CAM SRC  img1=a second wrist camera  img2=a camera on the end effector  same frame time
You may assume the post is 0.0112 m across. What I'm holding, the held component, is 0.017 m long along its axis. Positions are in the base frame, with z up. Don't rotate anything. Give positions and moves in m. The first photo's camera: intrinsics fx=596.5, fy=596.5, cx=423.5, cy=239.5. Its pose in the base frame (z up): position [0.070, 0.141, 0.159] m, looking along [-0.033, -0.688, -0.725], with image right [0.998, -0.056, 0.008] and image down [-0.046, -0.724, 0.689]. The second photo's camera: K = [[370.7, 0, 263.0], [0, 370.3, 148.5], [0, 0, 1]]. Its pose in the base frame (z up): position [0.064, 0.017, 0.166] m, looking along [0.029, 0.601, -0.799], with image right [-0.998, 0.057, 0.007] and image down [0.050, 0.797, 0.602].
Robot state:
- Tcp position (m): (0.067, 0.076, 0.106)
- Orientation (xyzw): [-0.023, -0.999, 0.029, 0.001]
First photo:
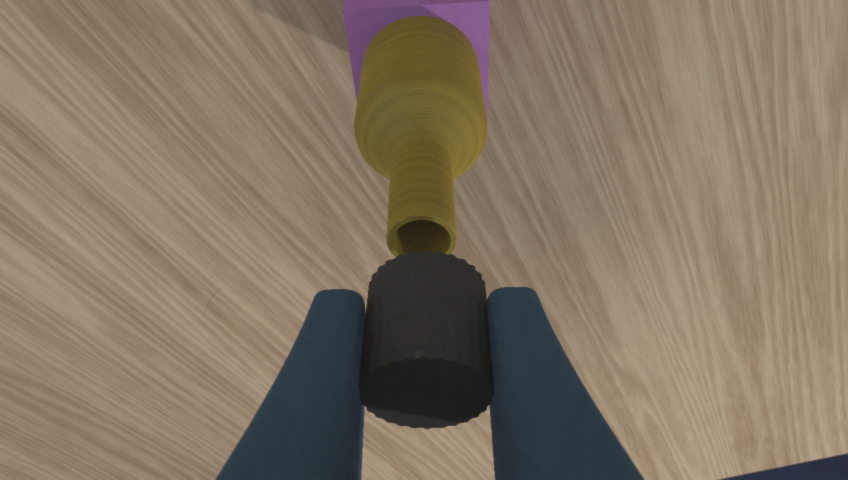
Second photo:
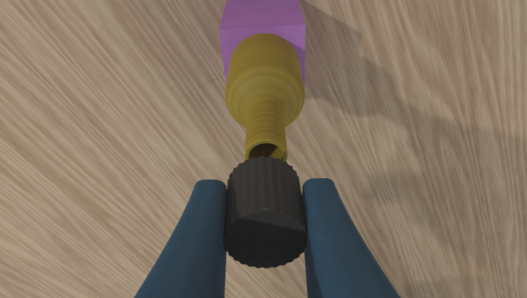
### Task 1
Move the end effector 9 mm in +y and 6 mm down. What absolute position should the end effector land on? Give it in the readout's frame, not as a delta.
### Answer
(0.067, 0.085, 0.100)
